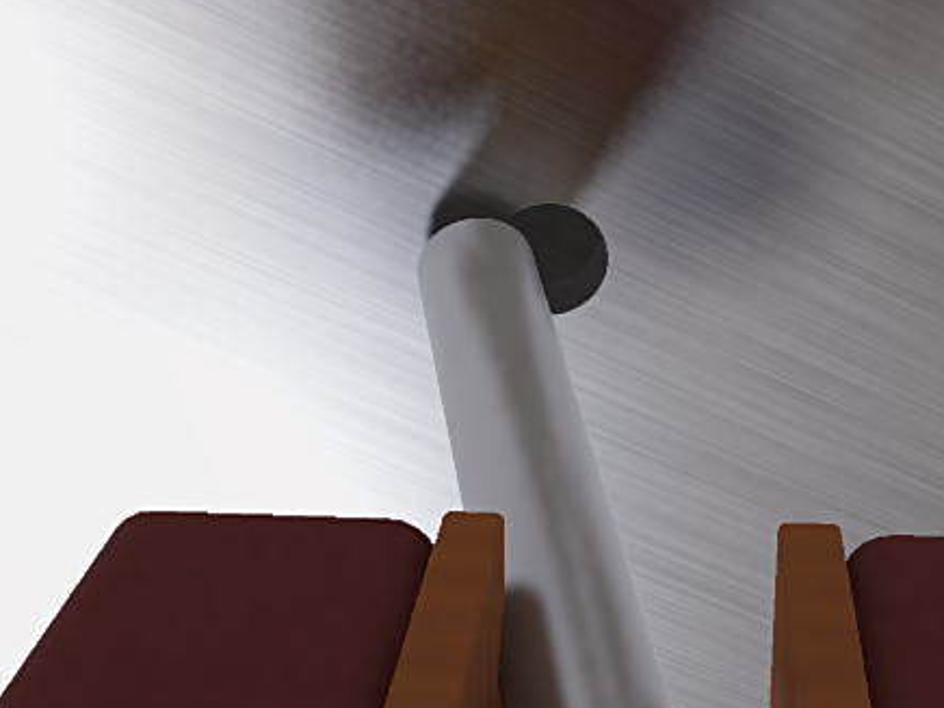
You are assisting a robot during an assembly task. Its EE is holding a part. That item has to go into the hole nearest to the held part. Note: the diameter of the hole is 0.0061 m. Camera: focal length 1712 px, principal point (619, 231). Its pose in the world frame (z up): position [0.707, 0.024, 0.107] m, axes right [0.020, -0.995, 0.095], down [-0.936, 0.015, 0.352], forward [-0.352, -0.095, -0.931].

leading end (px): (475, 268)
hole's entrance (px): (548, 260)
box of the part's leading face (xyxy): [416, 218, 533, 317]
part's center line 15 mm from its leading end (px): (523, 456)
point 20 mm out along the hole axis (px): (576, 443)
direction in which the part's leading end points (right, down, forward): [-0.20, -0.51, 0.83]
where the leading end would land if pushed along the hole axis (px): (475, 256)

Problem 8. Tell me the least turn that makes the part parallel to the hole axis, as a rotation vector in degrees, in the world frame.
[-7, 11, 0]

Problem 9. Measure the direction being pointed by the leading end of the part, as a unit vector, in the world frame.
[0.18, 0.12, -0.98]

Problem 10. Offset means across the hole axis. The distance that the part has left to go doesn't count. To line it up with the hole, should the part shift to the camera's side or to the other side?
the other side

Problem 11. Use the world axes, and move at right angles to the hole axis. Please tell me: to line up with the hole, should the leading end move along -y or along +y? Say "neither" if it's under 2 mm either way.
-y

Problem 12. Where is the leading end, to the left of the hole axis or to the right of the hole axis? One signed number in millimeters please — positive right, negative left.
-3.7

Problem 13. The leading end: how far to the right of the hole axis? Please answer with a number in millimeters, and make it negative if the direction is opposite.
-3.7

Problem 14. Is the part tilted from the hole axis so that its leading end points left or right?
left

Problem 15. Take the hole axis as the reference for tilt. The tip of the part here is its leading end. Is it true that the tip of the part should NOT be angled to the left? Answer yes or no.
yes

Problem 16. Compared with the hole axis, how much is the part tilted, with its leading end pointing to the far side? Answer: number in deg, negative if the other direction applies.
-11
